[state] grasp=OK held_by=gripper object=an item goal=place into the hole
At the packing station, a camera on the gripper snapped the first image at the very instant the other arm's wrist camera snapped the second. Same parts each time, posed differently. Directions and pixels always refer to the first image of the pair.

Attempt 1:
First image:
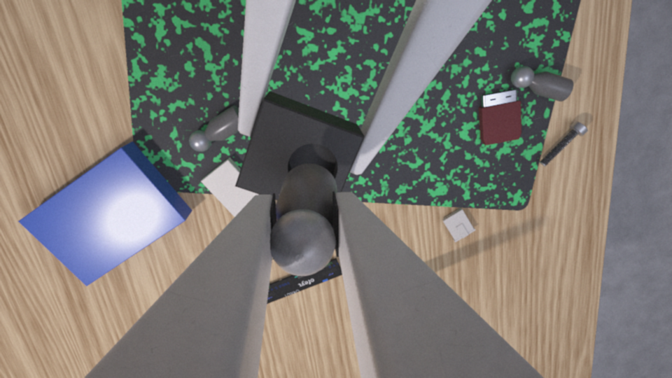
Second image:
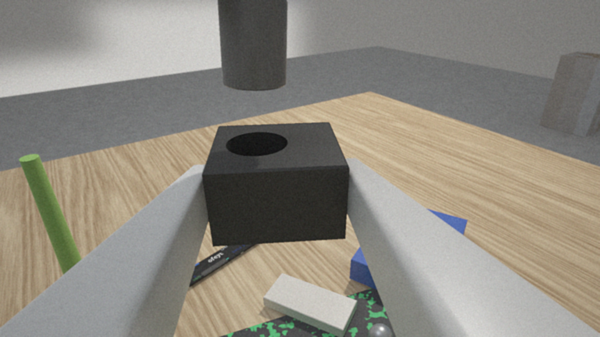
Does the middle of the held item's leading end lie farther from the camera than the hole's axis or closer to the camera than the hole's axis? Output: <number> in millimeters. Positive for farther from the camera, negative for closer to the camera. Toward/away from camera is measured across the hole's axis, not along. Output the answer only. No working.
2.4
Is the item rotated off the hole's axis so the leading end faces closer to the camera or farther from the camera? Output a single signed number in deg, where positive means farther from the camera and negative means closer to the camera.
-0.2

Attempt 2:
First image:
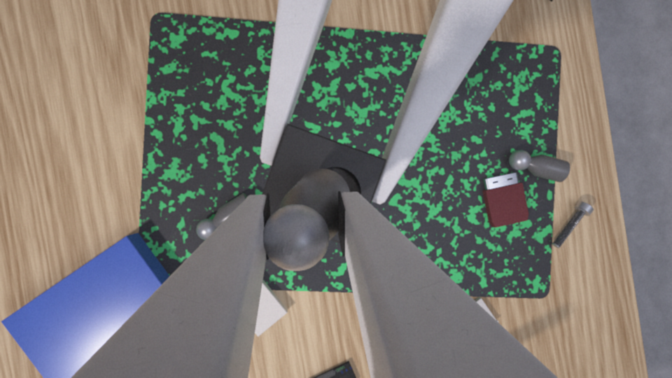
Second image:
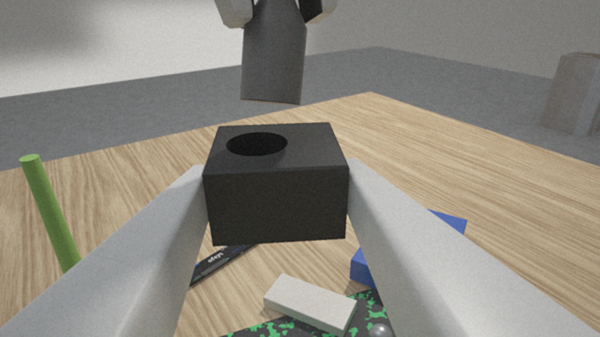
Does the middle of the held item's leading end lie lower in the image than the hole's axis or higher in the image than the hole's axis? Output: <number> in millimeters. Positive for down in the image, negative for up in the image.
0.7
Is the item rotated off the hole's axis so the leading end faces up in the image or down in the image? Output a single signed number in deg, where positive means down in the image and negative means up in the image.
-14.9
